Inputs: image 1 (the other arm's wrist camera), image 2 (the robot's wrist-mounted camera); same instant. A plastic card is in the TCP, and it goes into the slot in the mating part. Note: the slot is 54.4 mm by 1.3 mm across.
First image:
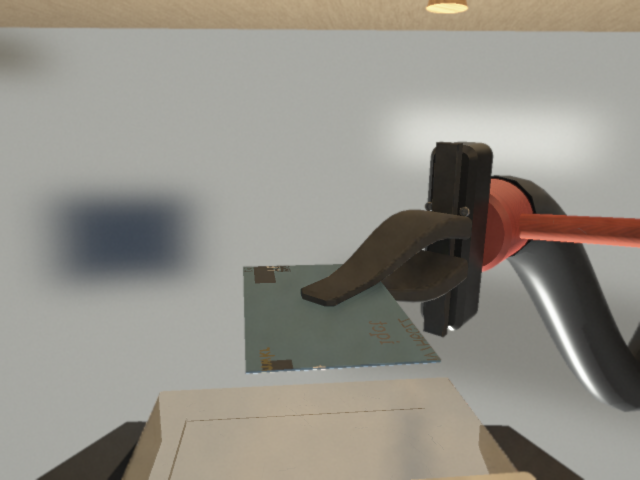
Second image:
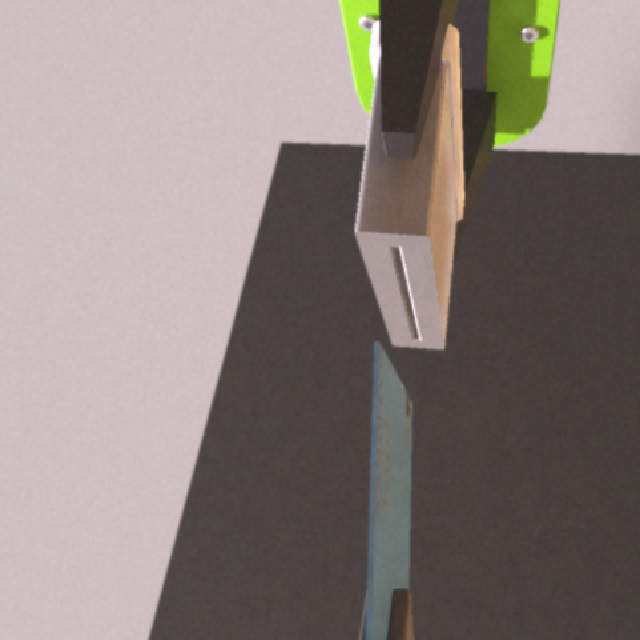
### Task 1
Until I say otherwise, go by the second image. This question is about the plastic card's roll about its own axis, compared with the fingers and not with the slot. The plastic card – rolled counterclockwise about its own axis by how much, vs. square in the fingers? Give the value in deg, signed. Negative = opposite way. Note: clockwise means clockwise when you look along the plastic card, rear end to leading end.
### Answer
1
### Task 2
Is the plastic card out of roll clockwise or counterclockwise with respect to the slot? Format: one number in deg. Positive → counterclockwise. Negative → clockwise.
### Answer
1
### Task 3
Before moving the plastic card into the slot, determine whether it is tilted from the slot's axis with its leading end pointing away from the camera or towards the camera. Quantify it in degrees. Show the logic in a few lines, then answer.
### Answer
If it were straight, the plastic card would be seen about 75° from end-on
It's seen about 78° from end-on
Its rear end leans 78 - 75 = 3° away from the camera, so its leading end points towards the camera
Final answer: Towards, 3 degrees
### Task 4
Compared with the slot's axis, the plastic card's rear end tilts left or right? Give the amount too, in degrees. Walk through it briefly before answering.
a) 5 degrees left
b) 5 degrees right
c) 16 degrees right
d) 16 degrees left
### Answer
Leading end at [396, 376]
30 mm back along its center line: [393, 535]
If it were straight, that would be at [379, 534]
The difference has a component of 13.7 px right
At about 5.46 px/mm, that's 13.7 / 5.46 = 2.5 mm
Its rear end leans asin(2.5 / 30) = 5° that way, so its leading end points left
Final answer: b
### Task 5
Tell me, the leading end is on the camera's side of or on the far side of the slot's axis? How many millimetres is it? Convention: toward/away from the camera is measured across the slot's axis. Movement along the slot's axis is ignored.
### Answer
Camera's side, 11.9 mm
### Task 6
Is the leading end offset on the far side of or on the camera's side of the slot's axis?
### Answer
Camera's side
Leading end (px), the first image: [346, 366]
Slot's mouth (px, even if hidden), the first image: [308, 410]
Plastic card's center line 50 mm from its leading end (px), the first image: [318, 297]
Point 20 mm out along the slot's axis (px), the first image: [302, 371]
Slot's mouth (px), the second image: [407, 301]
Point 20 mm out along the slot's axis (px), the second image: [398, 392]
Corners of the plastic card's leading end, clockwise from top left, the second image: [375, 343], [380, 343], [411, 400], [407, 400]
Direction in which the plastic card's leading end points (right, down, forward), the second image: [0.00, -0.98, 0.21]
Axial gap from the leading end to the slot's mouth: 19.8 mm
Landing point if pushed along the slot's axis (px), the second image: [406, 280]
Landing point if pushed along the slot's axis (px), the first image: [359, 404]
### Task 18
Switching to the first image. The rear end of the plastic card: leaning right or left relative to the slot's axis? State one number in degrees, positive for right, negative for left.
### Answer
-2
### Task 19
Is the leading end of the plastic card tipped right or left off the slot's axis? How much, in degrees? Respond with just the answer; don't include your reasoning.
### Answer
Right, 2 degrees
